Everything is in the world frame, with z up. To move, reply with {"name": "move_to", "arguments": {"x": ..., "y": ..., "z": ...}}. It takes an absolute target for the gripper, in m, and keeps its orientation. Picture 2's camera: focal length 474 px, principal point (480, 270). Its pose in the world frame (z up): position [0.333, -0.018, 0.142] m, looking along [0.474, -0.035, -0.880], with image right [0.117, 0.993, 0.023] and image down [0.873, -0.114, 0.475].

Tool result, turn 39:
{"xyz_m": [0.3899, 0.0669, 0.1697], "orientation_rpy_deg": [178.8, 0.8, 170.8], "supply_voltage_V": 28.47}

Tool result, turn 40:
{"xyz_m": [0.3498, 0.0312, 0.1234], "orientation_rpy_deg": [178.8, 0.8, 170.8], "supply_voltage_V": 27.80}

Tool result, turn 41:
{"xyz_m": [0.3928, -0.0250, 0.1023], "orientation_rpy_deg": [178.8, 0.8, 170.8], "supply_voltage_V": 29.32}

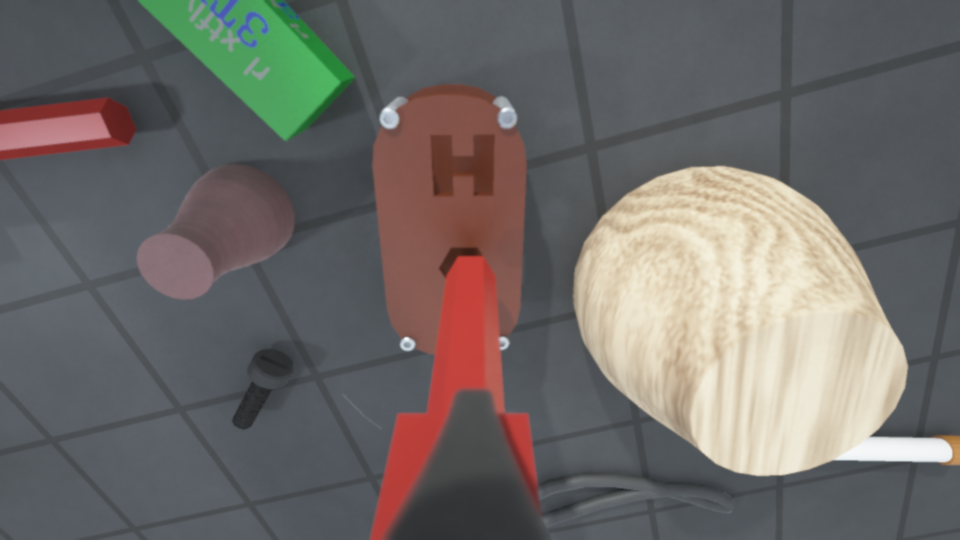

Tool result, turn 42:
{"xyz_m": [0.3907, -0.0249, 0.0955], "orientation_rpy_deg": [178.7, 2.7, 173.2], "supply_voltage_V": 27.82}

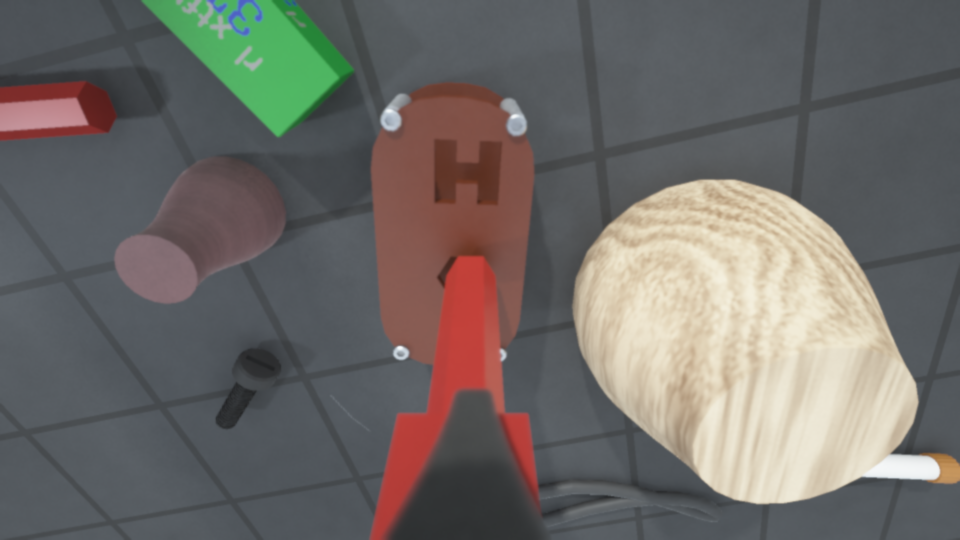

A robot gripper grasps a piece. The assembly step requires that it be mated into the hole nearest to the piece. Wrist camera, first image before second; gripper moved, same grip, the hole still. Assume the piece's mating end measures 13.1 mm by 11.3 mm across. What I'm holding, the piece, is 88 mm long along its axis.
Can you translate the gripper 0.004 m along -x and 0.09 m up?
{"name": "move_to", "arguments": {"x": 0.3867, "y": -0.0249, "z": 0.1855}}
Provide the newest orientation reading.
[178.7, 2.7, 173.2]
